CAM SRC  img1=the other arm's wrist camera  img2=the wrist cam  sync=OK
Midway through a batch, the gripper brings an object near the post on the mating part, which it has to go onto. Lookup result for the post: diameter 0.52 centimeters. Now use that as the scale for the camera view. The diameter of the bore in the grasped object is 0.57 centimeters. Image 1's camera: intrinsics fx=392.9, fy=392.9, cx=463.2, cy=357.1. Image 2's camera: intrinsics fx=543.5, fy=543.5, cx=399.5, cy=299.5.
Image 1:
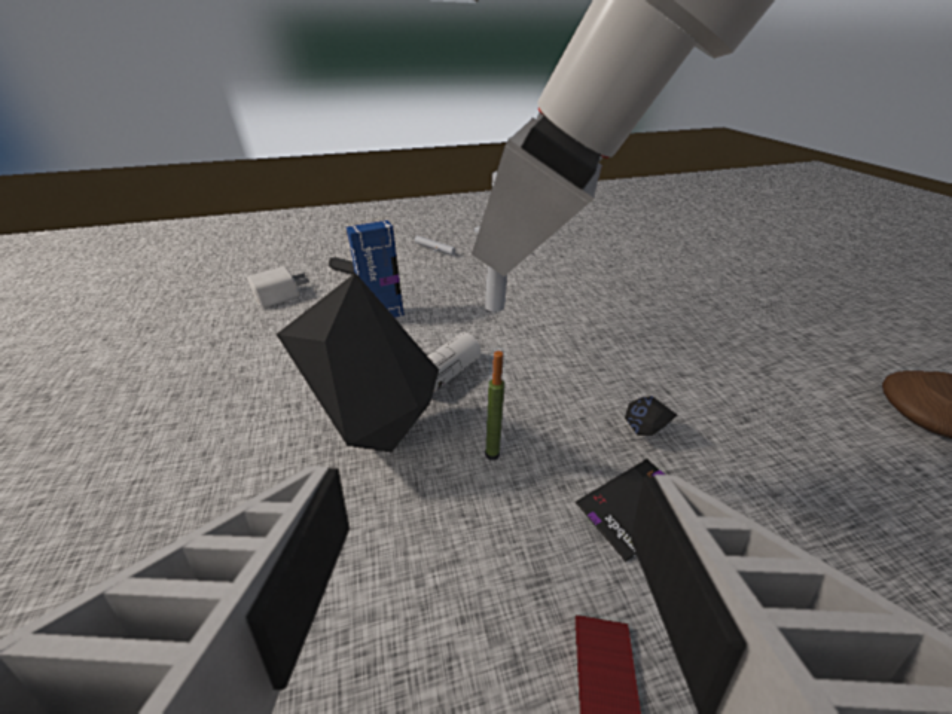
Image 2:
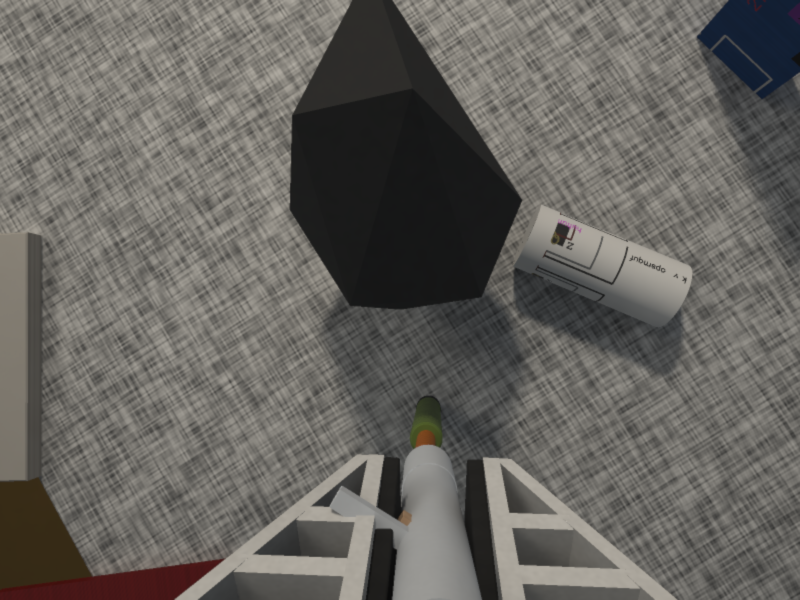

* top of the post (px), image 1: [498, 353]
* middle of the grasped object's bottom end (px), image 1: [494, 307]
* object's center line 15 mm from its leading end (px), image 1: [497, 278]
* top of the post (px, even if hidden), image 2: [424, 456]
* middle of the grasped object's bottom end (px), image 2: [428, 468]
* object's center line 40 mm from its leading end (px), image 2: [433, 555]
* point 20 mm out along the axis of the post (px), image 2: [423, 477]
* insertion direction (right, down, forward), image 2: [0.06, 0.06, 1.00]
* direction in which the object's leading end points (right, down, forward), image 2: [0.03, 0.05, 1.00]
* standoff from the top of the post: 26.9 mm
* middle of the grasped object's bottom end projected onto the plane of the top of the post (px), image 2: [429, 441]
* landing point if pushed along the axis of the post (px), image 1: [492, 350]

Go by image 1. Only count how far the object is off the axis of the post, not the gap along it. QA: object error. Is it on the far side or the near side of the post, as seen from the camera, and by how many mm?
Far side, 1.8 mm

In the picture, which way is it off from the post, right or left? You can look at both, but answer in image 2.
right

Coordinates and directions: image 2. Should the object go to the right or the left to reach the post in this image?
The left

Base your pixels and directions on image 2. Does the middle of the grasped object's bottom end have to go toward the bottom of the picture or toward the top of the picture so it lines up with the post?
down

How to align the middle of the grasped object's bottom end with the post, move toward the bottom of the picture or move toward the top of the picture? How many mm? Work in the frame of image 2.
down, 3.6 mm
